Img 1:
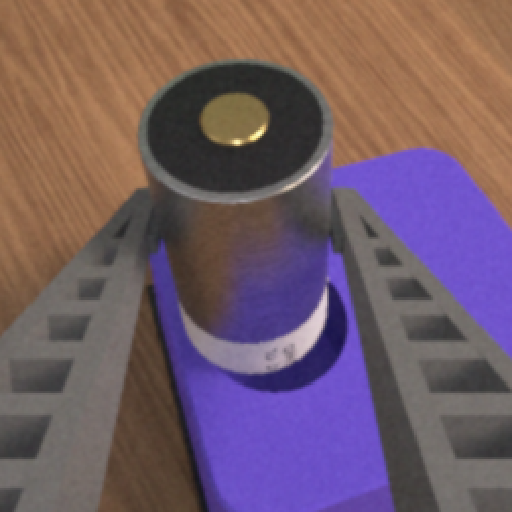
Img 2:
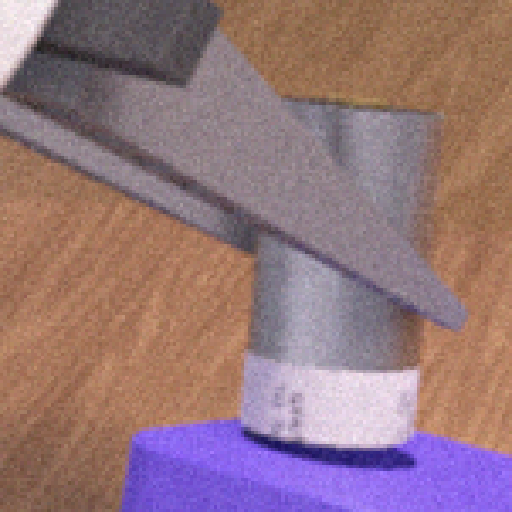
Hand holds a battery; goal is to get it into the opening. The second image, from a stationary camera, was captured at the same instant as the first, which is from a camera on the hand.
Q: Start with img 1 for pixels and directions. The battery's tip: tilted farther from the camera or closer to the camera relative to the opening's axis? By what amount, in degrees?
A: farther, 4°

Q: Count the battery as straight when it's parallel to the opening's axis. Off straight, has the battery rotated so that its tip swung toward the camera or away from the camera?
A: Away from the camera

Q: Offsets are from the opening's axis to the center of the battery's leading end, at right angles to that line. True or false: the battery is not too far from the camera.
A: False

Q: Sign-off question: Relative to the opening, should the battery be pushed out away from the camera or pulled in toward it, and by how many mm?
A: In toward the camera, 2.5 mm

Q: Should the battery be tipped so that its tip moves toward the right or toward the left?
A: Its tip should move toward the left.

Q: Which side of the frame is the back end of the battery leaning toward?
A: Left
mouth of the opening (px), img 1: (273, 318)
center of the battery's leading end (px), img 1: (254, 303)
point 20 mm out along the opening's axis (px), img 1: (274, 266)
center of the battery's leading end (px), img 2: (326, 429)
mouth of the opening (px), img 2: (329, 447)
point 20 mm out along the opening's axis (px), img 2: (347, 343)
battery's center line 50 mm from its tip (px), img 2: (350, 165)
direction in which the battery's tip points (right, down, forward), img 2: [-0.10, 0.97, 0.23]
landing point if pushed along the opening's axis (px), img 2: (324, 441)
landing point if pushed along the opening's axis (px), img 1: (254, 309)

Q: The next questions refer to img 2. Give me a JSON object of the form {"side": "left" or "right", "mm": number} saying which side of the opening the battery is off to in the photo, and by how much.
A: {"side": "left", "mm": 1.1}
